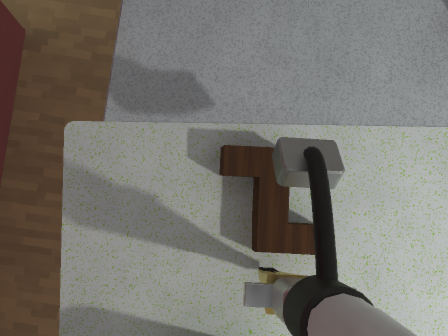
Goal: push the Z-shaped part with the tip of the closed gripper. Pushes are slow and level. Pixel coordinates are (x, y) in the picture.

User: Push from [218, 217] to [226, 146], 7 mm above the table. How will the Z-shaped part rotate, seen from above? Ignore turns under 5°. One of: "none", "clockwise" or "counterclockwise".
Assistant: clockwise

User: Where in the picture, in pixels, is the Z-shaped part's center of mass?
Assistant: [270, 199]

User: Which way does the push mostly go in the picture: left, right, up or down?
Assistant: up
